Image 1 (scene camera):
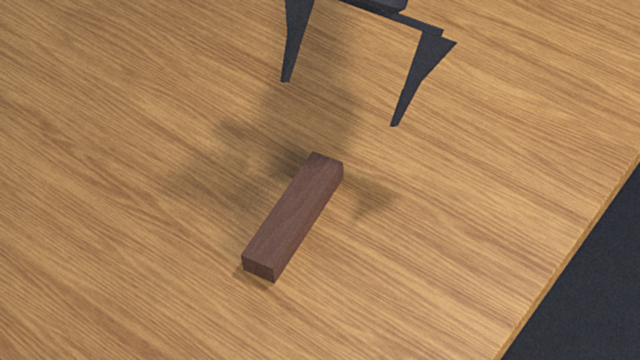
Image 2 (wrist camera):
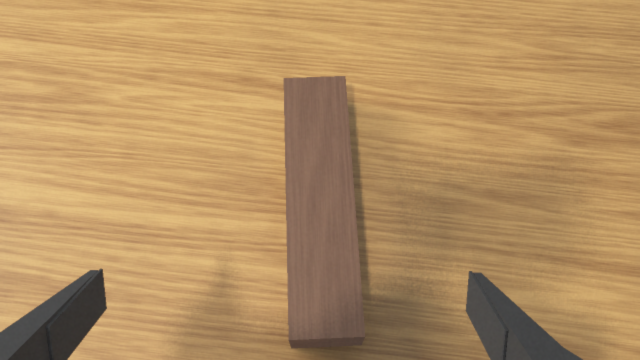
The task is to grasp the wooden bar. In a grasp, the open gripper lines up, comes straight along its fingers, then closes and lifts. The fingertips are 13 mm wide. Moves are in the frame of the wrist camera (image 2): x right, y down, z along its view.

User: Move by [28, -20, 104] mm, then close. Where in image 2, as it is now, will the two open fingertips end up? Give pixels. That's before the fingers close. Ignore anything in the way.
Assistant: [248, 203] and [467, 204]

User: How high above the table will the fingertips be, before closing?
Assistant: 14 mm

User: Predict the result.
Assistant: It's held firmly, and lifts cleanly.

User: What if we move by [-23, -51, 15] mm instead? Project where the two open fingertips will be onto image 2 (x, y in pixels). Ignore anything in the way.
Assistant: [50, 117] and [380, 118]

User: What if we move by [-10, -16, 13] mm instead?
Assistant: [90, 227] and [424, 230]
